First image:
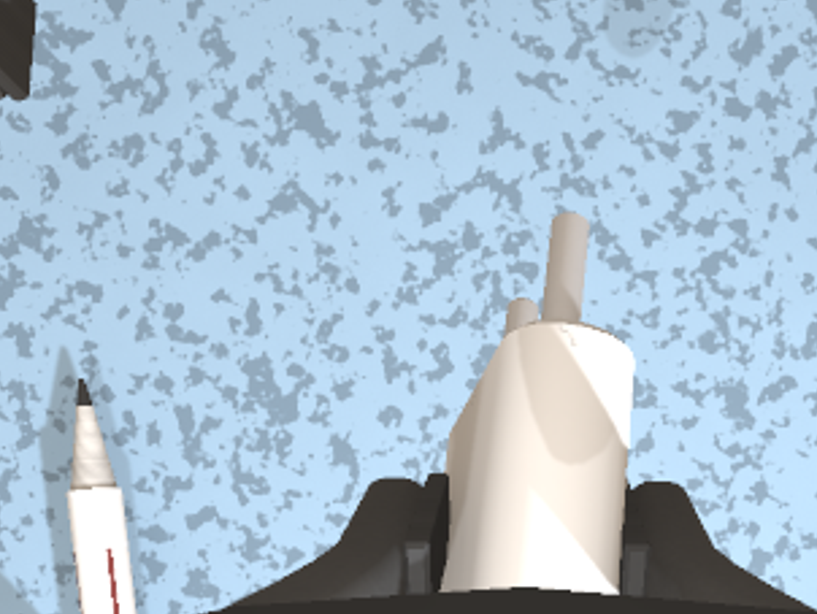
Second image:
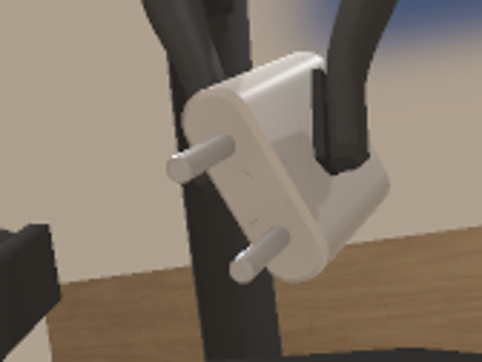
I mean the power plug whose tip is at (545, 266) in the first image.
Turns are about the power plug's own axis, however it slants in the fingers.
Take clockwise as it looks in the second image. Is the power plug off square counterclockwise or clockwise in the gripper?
Counterclockwise
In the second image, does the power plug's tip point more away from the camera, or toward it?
Toward
